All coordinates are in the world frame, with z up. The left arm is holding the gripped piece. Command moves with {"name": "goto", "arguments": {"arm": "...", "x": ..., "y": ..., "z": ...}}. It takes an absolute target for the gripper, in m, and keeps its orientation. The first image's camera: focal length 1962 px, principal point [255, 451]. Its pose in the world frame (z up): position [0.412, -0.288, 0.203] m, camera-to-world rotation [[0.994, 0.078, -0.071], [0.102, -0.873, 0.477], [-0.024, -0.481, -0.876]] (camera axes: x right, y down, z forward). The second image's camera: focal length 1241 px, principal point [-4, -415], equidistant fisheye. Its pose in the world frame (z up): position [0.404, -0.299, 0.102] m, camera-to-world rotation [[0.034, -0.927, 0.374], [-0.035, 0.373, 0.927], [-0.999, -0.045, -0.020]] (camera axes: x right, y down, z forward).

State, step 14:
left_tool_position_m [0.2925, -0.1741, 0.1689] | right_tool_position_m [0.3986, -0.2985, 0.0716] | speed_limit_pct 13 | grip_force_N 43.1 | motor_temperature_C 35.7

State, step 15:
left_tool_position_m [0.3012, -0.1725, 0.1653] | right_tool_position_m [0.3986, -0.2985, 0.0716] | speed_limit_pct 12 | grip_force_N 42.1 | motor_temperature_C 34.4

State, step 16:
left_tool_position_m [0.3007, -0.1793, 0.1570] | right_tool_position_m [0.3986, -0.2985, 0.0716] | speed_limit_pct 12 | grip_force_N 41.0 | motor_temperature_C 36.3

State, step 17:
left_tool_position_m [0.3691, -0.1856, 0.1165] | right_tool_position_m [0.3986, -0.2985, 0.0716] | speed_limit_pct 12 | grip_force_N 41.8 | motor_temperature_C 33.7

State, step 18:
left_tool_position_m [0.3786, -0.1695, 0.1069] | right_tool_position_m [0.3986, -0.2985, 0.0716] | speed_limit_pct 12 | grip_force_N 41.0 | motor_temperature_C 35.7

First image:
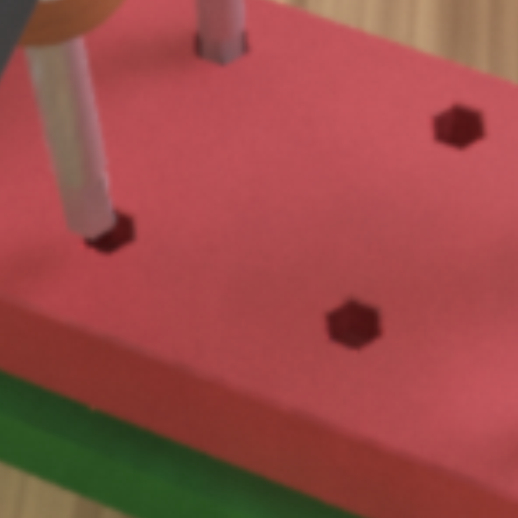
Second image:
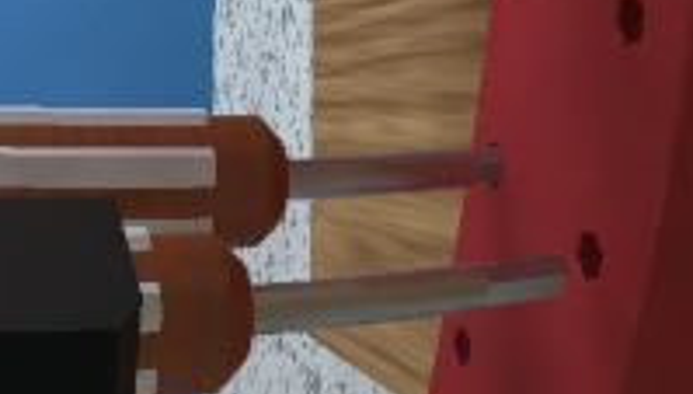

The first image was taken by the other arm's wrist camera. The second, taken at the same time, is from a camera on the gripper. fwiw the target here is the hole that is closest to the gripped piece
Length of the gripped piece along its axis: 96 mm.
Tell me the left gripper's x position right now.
0.3786
